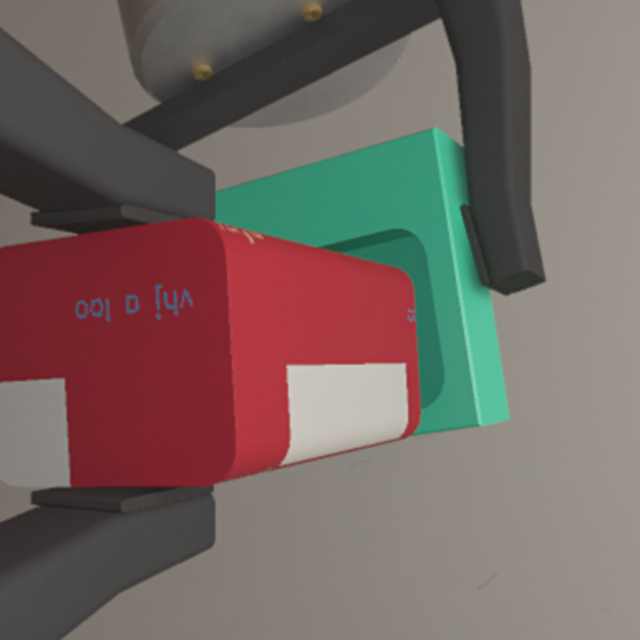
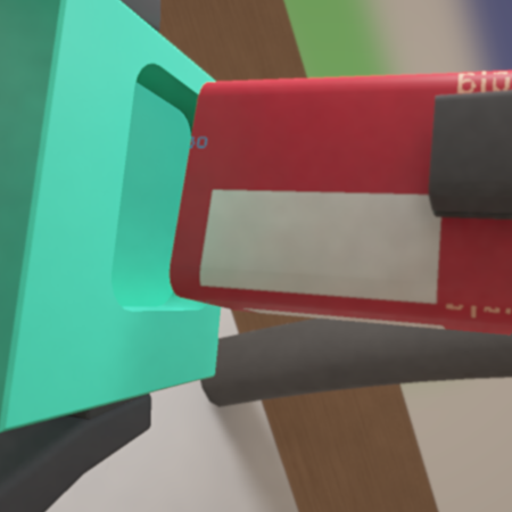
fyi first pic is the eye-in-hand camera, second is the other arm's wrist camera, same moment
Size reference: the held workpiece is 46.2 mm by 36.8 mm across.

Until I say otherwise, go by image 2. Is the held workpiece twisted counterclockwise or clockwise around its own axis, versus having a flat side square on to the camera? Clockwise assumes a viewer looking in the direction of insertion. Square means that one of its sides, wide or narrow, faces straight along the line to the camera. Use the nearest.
clockwise
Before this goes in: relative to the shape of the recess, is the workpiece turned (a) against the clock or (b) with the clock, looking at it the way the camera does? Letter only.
b
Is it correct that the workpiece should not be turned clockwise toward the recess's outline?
Yes
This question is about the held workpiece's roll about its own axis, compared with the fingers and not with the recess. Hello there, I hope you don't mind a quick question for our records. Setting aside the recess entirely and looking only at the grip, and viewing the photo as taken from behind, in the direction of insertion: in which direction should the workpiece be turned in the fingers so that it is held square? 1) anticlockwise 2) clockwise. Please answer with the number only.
2
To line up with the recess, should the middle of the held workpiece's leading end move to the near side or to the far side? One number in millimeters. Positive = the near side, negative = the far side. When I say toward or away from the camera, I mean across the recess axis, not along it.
+6
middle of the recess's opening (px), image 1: x=335, y=332
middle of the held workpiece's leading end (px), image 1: x=320, y=358
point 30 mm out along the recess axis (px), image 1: x=259, y=328
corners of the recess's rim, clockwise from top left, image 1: x=232, y=268, x=421, y=221, x=449, y=405, x=256, y=435
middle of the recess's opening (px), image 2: x=180, y=197
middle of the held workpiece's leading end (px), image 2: x=224, y=203
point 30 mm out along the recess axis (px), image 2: x=308, y=200
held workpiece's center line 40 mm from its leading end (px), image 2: x=398, y=209
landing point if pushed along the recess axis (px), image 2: x=193, y=202
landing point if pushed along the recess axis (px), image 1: x=338, y=358
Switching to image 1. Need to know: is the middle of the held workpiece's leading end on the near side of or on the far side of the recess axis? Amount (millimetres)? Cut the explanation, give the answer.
near side, 1 mm
